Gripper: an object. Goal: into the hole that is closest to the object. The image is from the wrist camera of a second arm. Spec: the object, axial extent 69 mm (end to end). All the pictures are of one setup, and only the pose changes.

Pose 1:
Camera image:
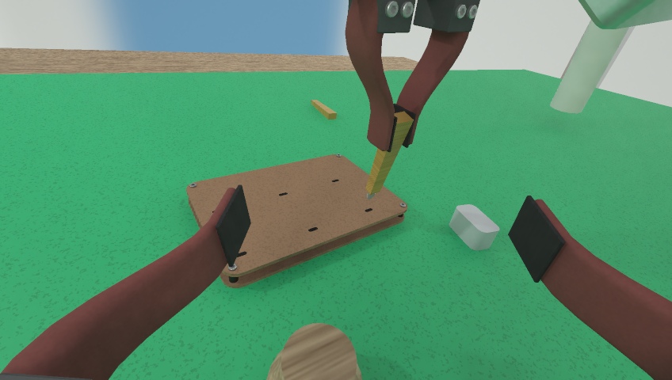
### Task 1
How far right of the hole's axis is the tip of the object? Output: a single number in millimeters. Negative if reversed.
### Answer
-1.3
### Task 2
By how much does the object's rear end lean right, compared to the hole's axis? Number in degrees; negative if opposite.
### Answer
6
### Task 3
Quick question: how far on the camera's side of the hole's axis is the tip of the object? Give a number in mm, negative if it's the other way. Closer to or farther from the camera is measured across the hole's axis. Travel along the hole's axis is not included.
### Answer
0.0
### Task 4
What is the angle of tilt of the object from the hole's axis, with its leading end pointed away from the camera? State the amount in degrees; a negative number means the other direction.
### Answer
13
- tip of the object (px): (369, 198)

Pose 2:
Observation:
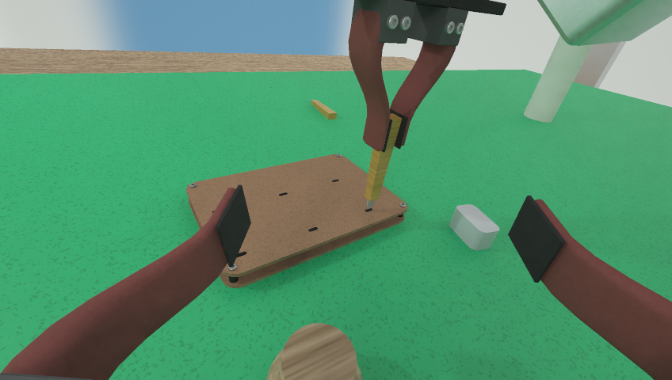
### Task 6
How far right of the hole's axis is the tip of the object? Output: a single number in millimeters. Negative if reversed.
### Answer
0.0
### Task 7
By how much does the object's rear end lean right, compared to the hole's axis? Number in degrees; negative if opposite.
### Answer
0
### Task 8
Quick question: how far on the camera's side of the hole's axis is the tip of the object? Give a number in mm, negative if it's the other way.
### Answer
0.0
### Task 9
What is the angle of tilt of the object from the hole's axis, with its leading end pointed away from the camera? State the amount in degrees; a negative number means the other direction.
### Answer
0
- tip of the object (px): (369, 208)

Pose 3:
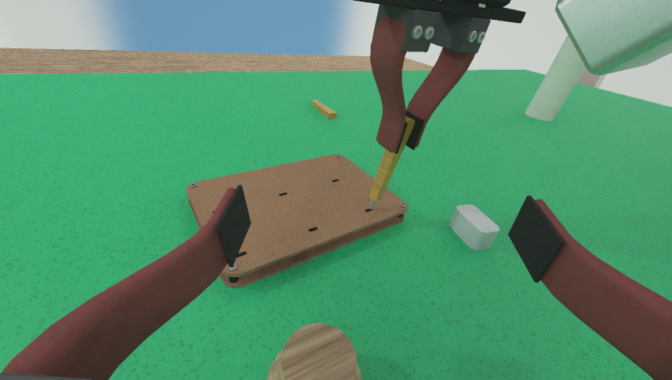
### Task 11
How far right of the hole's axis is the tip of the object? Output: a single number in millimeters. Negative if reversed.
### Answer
1.4
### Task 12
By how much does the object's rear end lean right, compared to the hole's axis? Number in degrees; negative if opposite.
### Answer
7
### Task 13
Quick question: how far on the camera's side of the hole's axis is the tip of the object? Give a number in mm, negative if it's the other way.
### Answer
-1.4
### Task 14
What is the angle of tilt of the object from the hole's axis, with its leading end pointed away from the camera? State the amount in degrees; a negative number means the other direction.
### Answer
-5
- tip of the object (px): (371, 208)

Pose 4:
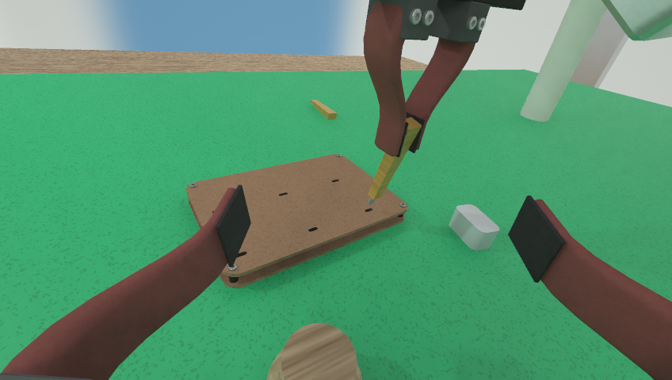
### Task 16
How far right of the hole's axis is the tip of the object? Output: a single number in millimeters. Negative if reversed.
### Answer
0.0
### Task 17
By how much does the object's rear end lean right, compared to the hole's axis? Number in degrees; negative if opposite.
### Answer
10
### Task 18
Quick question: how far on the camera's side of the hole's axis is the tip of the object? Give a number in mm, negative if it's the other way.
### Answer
1.9
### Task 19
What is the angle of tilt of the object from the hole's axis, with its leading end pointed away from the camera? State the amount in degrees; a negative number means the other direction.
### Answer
10
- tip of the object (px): (370, 204)

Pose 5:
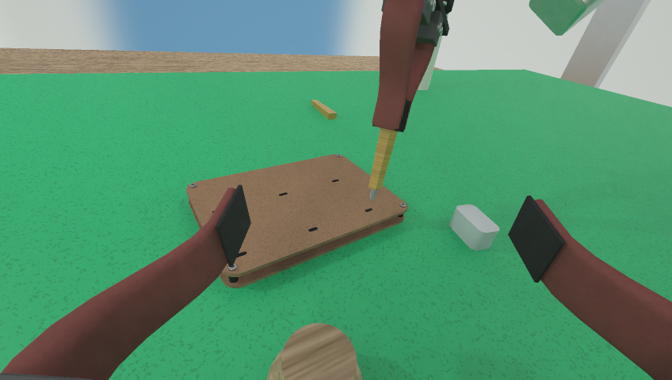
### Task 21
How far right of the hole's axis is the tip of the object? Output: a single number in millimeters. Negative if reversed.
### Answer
0.6
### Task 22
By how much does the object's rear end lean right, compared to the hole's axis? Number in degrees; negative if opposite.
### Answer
1
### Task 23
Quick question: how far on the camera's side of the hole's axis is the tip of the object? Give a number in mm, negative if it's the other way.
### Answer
2.9
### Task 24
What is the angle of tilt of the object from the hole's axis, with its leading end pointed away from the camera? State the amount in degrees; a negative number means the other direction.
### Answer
-19
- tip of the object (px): (371, 200)
